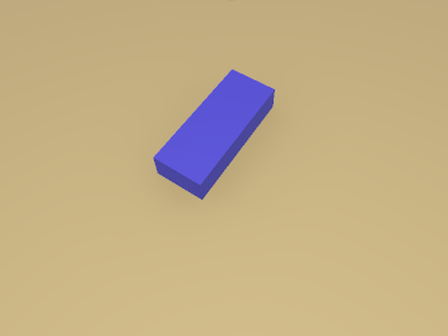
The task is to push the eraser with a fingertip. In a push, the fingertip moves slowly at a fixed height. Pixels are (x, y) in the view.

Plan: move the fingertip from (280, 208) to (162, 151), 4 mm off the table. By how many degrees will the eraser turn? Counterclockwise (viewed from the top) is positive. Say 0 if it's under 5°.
-48
